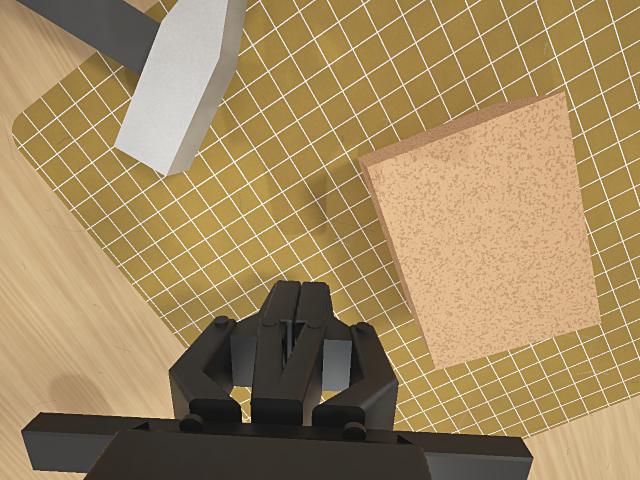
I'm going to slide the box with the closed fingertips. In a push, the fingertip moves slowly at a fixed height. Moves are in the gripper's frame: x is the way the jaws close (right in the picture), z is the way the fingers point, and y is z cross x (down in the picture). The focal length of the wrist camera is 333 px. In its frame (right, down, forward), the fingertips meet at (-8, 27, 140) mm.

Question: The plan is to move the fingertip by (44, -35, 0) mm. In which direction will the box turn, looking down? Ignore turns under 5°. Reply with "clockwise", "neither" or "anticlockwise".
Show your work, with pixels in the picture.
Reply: The push goes from (301, 304) to (418, 228).
In the picture, it goes mostly right.
The center of mass is at (467, 232). Projected to the push's height, it's at (472, 236).
The push's line passes above the center of mass.
Pushing right, above the center of mass, turns it clockwise.
Answer: clockwise
